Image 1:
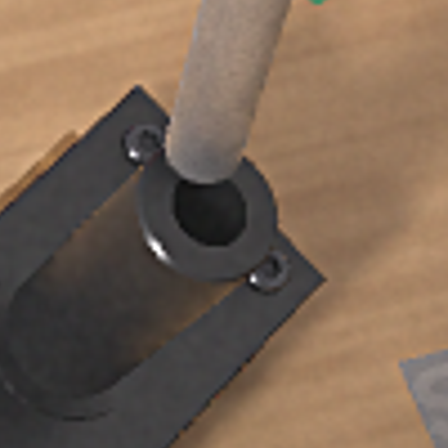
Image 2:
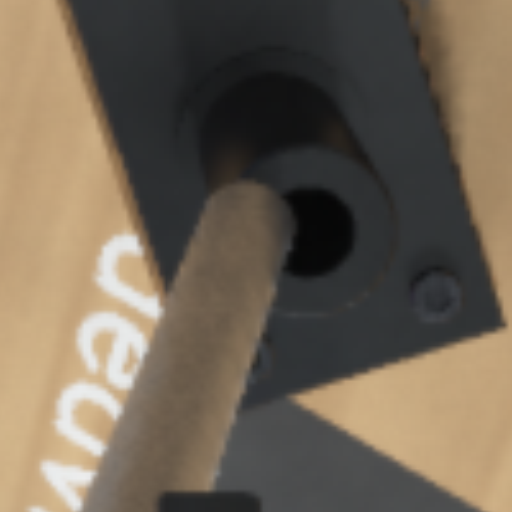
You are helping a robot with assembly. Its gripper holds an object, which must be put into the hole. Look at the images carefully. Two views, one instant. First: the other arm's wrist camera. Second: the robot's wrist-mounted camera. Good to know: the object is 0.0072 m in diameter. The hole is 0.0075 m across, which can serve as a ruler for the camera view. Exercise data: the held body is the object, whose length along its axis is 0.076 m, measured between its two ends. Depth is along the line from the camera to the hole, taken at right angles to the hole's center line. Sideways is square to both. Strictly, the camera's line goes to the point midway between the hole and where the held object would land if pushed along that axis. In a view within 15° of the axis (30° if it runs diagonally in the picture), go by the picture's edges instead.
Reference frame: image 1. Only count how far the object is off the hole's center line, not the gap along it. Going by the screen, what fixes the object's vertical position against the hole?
Bring it lower

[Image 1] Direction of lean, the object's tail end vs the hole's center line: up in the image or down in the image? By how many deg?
14 degrees up

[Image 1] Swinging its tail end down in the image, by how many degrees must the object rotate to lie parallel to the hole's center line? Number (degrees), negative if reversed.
14

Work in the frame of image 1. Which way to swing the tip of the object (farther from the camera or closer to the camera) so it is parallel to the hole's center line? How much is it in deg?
7 degrees closer

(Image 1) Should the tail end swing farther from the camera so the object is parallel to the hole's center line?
Yes
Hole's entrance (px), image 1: [209, 208]
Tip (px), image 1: [203, 148]
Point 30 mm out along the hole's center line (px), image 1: [356, 78]
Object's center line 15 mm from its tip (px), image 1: [227, 65]
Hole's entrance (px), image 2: [308, 232]
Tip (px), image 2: [248, 224]
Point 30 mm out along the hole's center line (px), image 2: [348, 331]
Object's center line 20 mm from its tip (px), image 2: [207, 334]
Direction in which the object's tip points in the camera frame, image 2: [0.23, -0.33, 0.91]
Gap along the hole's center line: 2.2 mm
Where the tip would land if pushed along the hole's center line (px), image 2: [246, 218]
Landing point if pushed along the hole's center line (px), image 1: [194, 157]

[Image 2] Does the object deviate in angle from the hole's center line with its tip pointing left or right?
Right

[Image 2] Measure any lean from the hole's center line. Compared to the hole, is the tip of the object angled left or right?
Right.
